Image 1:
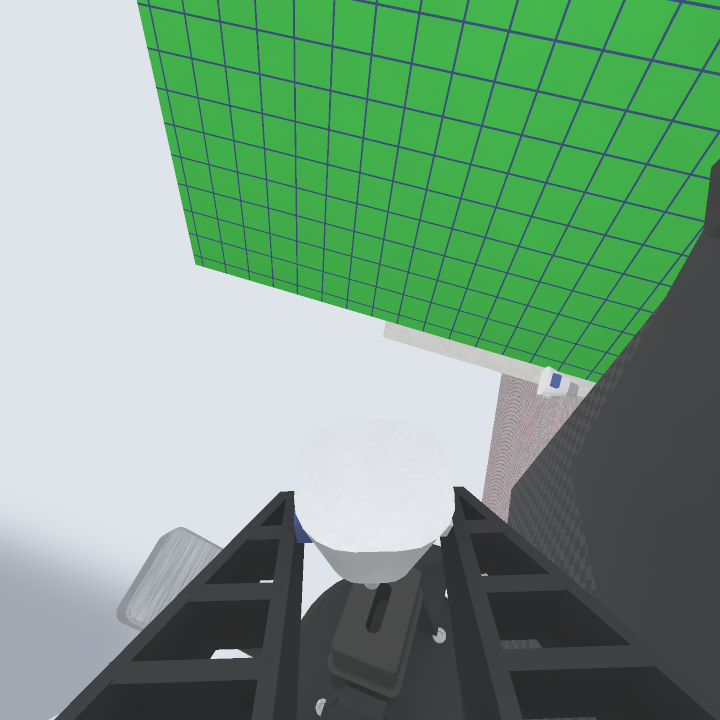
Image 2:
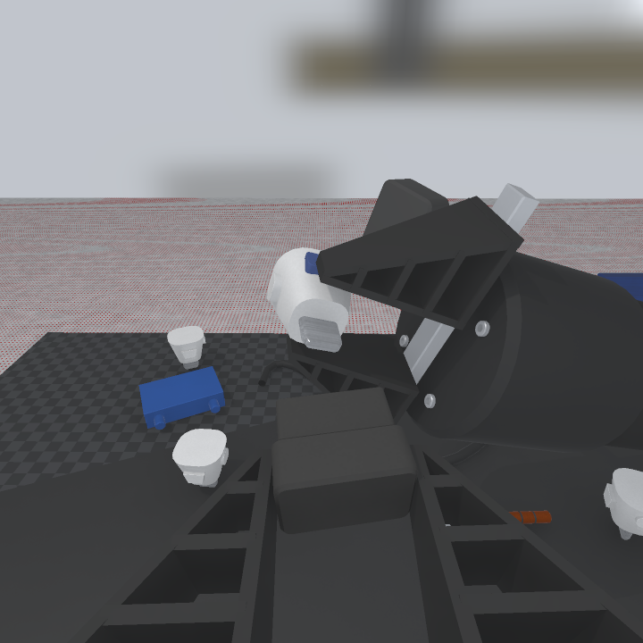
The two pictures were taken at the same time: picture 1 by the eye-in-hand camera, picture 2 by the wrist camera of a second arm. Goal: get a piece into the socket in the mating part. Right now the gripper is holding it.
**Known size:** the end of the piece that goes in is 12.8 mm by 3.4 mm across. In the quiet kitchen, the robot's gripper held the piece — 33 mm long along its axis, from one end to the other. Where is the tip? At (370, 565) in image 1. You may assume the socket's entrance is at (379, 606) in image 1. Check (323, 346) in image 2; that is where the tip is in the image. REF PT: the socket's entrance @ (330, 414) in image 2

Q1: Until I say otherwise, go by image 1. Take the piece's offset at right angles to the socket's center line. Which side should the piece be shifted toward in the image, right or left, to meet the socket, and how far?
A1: Right, 2.4 mm
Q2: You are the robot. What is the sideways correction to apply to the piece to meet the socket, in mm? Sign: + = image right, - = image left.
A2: +2.4 mm
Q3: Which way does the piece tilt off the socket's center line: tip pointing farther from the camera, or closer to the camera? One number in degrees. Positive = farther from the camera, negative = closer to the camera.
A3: 0
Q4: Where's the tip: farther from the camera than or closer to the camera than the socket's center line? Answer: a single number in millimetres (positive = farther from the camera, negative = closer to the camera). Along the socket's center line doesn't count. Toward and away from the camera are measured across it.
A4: -0.7
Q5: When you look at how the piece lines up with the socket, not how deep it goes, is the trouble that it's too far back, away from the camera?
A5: No
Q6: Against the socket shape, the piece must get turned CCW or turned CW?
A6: CW
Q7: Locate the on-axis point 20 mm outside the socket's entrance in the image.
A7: (381, 569)
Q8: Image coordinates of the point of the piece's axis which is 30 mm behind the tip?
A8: (373, 486)
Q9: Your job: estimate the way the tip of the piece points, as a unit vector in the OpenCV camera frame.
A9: [0.00, 0.77, 0.64]
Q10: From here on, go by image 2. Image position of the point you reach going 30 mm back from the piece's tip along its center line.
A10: (311, 289)
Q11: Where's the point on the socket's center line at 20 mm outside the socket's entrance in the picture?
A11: (320, 359)
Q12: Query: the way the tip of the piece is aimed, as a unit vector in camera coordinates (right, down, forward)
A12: [0.14, 0.61, -0.78]
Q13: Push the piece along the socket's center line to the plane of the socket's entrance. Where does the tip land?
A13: (335, 408)
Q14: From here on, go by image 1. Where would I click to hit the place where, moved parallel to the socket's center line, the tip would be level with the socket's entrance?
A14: (369, 609)
